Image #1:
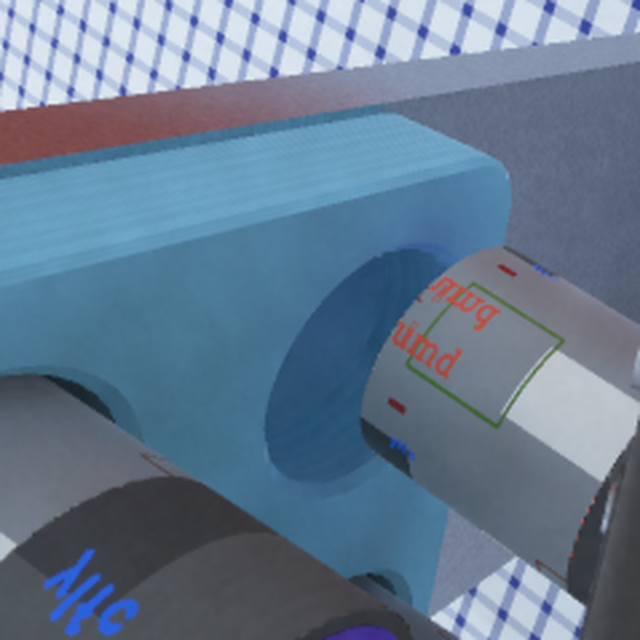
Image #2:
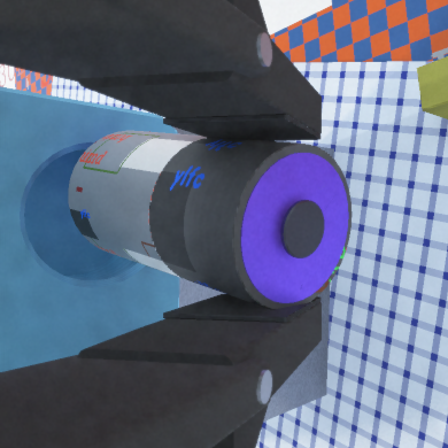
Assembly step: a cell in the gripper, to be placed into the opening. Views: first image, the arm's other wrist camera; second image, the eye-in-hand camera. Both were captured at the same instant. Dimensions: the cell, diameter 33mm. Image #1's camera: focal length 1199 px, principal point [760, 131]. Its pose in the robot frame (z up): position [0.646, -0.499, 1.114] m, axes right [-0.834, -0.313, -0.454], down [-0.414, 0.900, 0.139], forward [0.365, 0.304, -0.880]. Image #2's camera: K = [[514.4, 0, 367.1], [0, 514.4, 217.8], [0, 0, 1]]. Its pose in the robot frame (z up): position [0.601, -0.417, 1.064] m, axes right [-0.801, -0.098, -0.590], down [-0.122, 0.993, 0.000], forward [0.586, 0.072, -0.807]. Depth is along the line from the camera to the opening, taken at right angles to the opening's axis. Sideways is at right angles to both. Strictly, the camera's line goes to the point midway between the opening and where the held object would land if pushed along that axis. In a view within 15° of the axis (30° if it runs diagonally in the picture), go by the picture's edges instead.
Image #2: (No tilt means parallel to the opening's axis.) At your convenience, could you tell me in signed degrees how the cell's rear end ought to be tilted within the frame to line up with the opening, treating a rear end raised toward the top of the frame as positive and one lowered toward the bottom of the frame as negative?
+6°

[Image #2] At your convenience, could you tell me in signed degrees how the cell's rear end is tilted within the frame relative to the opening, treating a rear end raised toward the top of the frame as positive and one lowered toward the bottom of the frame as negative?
-6°

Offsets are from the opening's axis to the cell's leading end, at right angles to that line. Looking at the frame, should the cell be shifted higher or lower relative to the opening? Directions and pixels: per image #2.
Lower

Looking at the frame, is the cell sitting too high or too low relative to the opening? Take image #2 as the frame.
Too high

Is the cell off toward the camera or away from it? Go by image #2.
away

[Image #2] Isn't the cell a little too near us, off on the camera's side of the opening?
No

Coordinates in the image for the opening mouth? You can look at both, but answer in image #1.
[376, 370]

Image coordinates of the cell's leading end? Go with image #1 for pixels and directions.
[449, 350]

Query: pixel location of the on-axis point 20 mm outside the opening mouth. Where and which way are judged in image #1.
[485, 432]

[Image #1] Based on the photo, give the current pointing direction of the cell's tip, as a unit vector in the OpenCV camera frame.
[-0.83, -0.43, 0.35]

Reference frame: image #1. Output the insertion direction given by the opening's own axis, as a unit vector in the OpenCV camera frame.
[-0.86, -0.34, 0.39]

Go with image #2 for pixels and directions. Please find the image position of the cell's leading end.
[133, 193]

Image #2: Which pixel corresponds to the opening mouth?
[101, 215]

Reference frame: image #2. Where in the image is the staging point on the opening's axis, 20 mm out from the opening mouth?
[142, 218]

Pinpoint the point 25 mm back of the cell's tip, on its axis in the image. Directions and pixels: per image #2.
[190, 205]

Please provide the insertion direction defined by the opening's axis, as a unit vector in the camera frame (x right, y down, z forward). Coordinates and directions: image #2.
[-0.81, -0.04, 0.59]

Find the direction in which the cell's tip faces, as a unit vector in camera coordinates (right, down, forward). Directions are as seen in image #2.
[-0.80, -0.14, 0.58]

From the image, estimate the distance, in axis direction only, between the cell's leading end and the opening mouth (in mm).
8.8

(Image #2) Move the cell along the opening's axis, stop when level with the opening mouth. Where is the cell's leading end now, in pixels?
[116, 193]

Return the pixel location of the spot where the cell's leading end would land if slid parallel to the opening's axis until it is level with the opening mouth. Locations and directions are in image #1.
[403, 324]

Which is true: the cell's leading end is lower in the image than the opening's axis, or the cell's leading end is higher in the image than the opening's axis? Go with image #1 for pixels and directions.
higher
